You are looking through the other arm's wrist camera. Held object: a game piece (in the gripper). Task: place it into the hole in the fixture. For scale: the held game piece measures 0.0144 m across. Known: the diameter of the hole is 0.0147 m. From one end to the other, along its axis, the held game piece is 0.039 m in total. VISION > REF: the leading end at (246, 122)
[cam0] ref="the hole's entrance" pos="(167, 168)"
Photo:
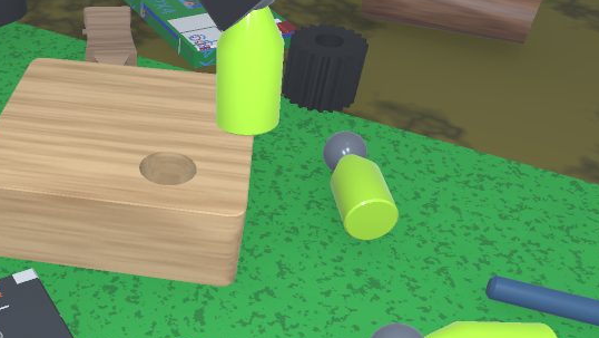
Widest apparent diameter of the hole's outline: 57 px
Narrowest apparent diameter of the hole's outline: 34 px
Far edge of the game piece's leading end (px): (247, 109)
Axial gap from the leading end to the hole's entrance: 18.5 mm
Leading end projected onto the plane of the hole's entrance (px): (237, 186)
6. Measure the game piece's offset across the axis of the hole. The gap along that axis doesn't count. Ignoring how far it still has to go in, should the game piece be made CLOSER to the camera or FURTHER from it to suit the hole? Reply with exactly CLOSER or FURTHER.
FURTHER
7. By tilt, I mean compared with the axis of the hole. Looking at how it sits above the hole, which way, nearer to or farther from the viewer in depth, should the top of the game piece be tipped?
Toward the viewer
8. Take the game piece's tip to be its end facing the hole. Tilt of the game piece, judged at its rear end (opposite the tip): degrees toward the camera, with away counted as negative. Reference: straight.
-5°
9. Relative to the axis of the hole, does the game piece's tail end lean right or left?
Left
